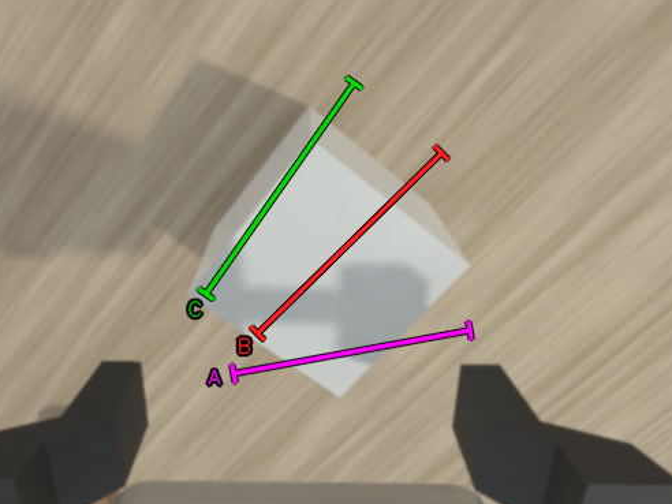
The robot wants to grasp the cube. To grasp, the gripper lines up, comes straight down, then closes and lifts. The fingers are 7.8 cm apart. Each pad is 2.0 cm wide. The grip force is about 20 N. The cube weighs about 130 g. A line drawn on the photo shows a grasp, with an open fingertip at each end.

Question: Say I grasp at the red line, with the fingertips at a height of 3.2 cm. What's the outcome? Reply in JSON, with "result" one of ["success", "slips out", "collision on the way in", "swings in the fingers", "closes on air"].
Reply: {"result": "success"}
